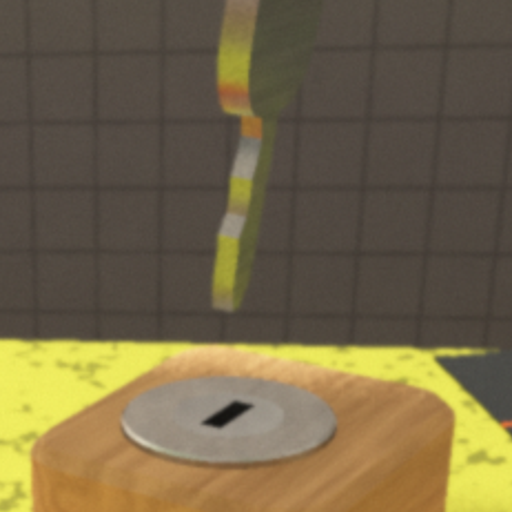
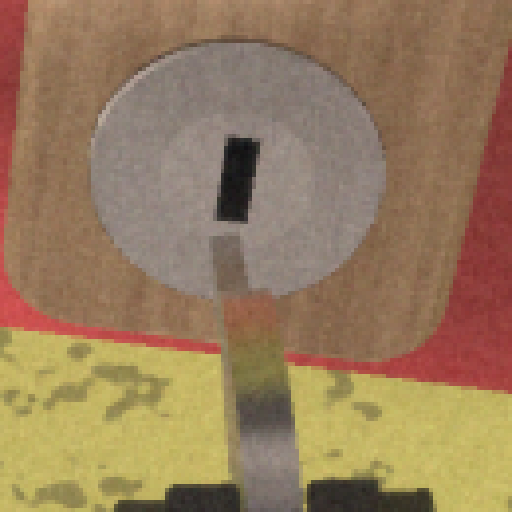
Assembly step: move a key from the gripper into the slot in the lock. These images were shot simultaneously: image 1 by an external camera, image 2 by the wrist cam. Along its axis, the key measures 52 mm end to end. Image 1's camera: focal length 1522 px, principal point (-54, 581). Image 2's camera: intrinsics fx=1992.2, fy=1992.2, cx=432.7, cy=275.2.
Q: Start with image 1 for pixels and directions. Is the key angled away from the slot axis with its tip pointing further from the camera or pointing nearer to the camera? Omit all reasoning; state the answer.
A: Nearer

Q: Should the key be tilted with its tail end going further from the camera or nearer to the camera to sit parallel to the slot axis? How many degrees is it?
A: 3 deg nearer

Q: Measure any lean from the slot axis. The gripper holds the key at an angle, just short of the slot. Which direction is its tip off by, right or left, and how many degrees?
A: Left, 7 degrees

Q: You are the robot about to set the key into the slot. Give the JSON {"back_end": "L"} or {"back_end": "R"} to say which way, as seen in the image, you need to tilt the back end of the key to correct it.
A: {"back_end": "L"}

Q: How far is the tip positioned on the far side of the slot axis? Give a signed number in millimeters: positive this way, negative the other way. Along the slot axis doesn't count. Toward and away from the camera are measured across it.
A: 0.1

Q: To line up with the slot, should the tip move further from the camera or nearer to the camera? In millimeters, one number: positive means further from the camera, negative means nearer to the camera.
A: -0.1

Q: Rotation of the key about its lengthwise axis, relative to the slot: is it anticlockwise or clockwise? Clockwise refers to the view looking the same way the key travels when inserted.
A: Anticlockwise
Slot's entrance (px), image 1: (227, 414)
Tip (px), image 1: (226, 307)
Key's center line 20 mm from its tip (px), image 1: (253, 146)
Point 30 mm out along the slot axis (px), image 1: (236, 185)
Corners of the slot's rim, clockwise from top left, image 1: (199, 424), (234, 400), (255, 405), (220, 429)
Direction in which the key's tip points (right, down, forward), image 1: [-0.08, 0.88, 0.46]
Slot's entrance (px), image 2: (237, 180)
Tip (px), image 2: (225, 264)
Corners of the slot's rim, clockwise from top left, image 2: (227, 135), (261, 140), (246, 223), (213, 219)
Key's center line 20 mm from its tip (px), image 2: (243, 378)
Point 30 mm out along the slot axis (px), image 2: (227, 362)
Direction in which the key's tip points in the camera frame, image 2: [-0.16, -0.45, 0.88]
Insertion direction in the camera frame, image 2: [-0.06, -0.53, 0.84]
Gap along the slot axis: 14.6 mm
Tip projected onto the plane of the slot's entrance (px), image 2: (229, 181)
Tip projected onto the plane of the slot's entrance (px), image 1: (222, 414)

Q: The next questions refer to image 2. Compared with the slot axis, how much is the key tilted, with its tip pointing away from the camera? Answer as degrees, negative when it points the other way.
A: 5

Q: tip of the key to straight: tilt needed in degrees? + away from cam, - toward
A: -5°
